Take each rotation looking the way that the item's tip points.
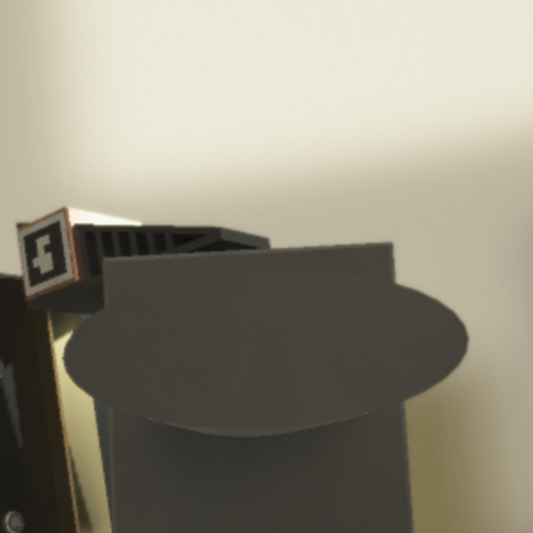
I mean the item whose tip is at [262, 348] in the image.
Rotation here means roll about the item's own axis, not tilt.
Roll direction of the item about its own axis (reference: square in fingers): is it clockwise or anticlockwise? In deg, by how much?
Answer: Anticlockwise, 7°
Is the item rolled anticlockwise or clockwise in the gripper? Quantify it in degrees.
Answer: Anticlockwise, 7°
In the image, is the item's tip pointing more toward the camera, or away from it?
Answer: Toward
